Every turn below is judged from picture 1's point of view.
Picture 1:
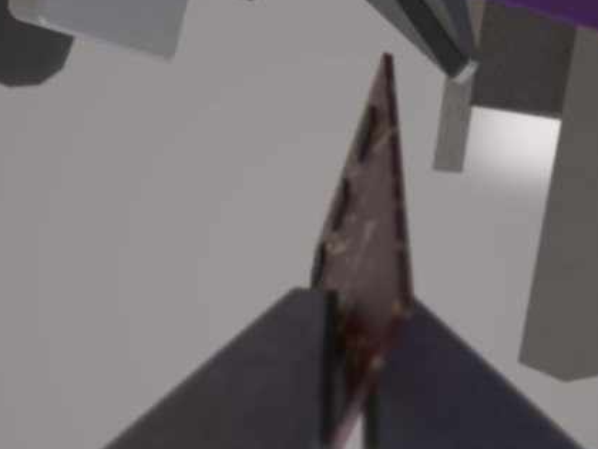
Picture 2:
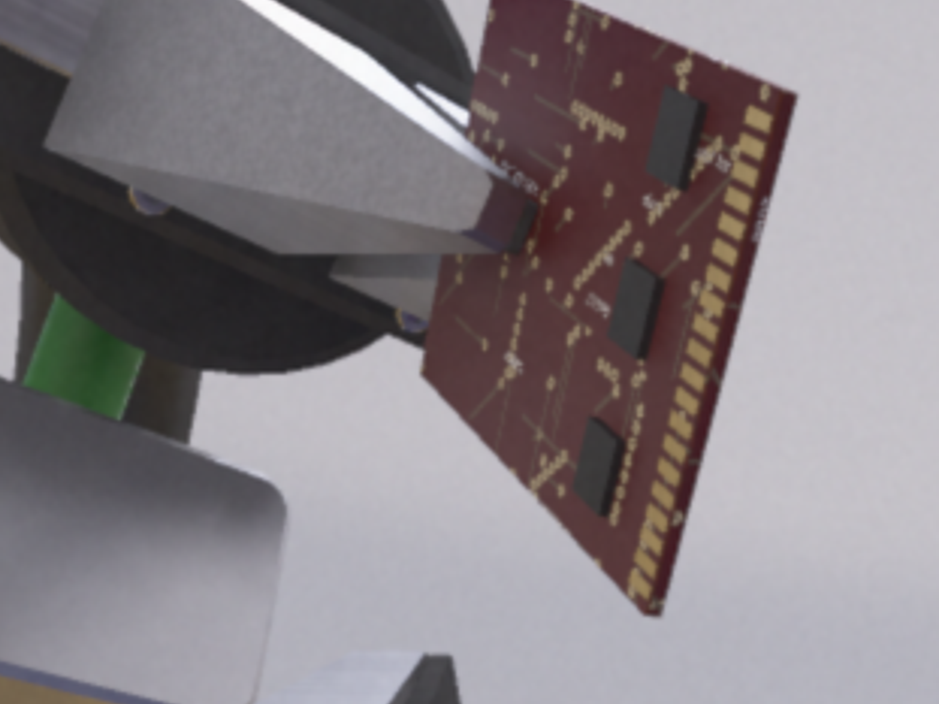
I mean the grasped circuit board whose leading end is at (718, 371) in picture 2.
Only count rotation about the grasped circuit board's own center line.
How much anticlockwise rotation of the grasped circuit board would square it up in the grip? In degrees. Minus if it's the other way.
16.3
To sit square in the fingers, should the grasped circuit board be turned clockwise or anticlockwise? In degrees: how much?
16.3° anticlockwise
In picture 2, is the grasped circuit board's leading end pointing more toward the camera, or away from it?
Toward
